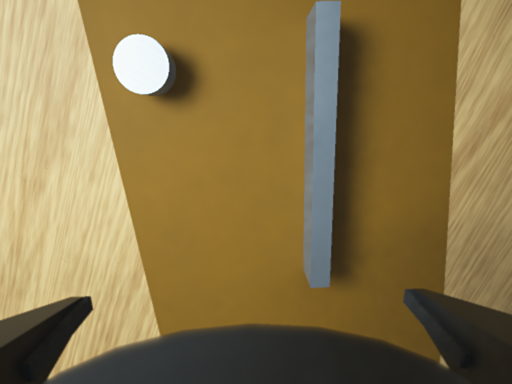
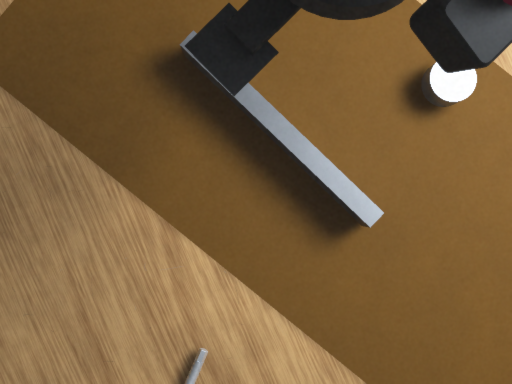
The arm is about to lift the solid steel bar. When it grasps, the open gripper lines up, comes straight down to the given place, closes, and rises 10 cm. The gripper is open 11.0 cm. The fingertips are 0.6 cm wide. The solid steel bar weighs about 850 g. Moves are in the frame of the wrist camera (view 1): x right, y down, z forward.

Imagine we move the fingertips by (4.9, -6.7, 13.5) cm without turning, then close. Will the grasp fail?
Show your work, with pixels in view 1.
Open fingertips: (246, 157) and (377, 156)
Their height above the table: 0.6 cm
Way in: clear.
The fingers overlap it by 2.6 cm from their tips.
Width at the pads: 1.5 cm
Once gripped, the pads press on it head-on.
Weight: about 850 g
Center of mass: (318, 159), 0.1 cm horizontally from the middle of where it's gripped
The pads can hold that.
Answer: No
